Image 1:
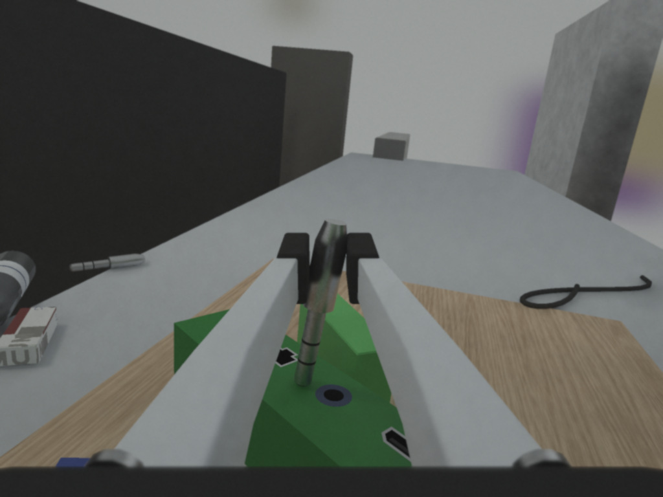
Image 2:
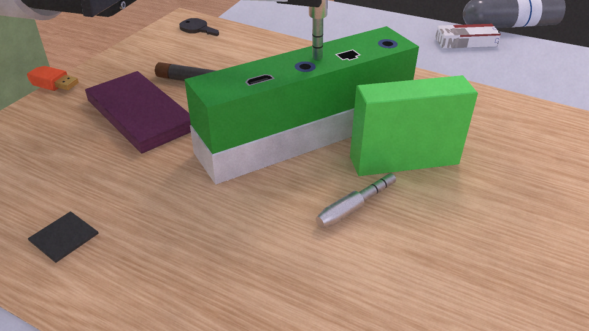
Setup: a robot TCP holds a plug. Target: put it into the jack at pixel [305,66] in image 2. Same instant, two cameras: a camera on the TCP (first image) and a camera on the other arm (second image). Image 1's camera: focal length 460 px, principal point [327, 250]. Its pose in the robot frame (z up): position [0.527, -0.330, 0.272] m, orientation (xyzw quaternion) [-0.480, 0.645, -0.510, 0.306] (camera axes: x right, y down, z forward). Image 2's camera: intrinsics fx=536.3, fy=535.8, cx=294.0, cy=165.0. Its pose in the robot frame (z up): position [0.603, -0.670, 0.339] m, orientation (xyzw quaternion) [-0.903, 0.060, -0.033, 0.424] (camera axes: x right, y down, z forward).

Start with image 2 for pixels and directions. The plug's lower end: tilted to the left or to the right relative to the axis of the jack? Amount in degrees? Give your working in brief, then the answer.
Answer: Lower end at [317, 58]
30 mm back along its center line: [318, 14]
If it were straight, that would be at [319, 11]
The difference has a component of 1.3 px to the left
At about 1.74 px/mm, that's 1.3 / 1.74 = 0.7 mm
Its upper end leans asin(0.7 / 30) = 1° that way, so its lower end points to the right
So: 1 degree right
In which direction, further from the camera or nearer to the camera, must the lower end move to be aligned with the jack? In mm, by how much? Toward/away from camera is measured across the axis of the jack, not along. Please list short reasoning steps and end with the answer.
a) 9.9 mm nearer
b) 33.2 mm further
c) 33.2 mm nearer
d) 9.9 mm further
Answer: Image 2: lower end at [317, 58], jack at [305, 66]
Image 1: lower end at [302, 382], jack at [333, 395]
Let g be the gap along the axis, d the offset away from image 2's camera, and s the offset to the right in image 2
s ≈ 7.3 mm
In image 2 it looks 5.1 mm out along the axis: 0.87 g + 0.49 d - 0.01 s = 5.1
In image 1 it looks -11.5 mm across the axis (right is positive): -0.97 d - 0.26 s = -11.5
Solving: g = 0.4 mm, d = 9.9 mm
So: a
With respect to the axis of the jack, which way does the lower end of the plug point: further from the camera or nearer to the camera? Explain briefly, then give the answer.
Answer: If it were straight, the plug would be seen about 62° from end-on
It's seen about 56° from end-on
Its upper end leans 62 - 56 = 6° nearer to the camera, so its lower end points further from the camera
So: Further
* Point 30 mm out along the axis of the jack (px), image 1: [342, 315]
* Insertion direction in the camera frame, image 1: [-0.09, 0.95, 0.29]
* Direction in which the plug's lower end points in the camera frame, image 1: [-0.20, 0.94, 0.29]
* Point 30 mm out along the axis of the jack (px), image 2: [306, 19]
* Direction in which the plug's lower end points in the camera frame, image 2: [0.02, 0.70, 0.71]
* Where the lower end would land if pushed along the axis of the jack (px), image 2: [317, 58]
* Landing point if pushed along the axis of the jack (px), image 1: [302, 383]
